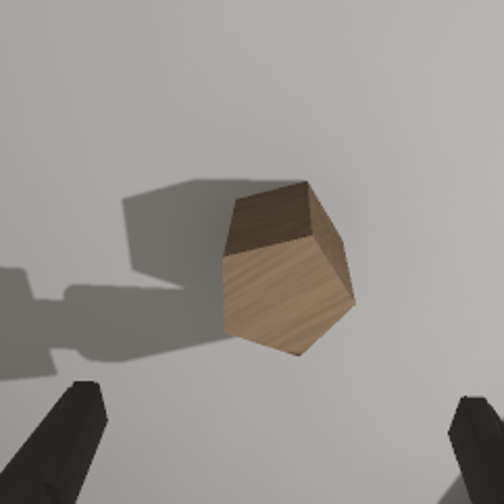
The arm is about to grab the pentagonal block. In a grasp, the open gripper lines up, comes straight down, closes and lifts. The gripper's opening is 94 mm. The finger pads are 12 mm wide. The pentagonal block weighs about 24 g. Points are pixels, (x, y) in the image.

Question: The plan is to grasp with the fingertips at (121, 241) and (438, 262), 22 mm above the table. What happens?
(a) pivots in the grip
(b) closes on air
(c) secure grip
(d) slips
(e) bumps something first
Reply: c
